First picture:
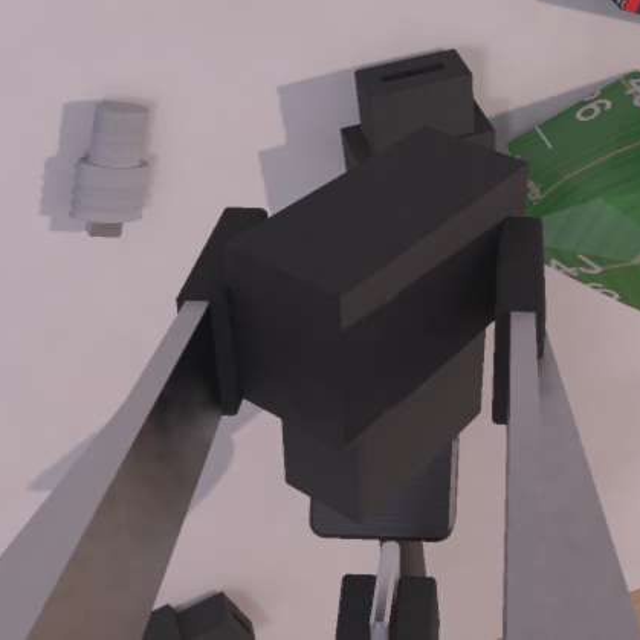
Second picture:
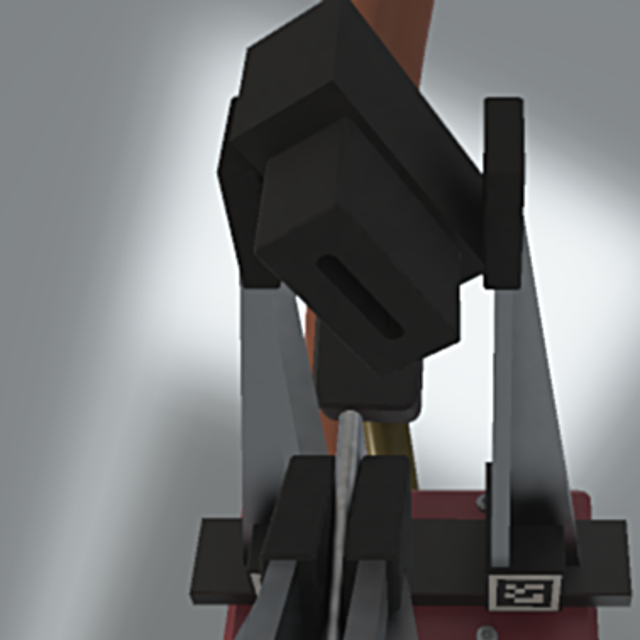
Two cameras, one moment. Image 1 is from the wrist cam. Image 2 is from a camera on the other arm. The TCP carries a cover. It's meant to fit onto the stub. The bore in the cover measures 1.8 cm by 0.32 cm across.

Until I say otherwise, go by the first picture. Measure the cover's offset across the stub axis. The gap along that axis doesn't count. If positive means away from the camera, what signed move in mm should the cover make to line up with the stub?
-7 mm
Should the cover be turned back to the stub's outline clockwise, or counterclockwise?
counterclockwise
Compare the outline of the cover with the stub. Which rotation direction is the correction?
Counterclockwise
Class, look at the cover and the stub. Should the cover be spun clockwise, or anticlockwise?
anticlockwise
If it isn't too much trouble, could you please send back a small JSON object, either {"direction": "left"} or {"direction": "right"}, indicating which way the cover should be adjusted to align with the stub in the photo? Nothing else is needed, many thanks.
{"direction": "left"}
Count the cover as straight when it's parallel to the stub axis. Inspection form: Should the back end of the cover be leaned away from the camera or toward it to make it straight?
The back end should be leaned 4° away from the camera.
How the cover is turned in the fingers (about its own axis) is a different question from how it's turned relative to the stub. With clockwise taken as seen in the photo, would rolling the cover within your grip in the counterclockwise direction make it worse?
No
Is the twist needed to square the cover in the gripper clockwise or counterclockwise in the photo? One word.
counterclockwise
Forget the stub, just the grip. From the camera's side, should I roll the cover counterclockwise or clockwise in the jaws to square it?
counterclockwise
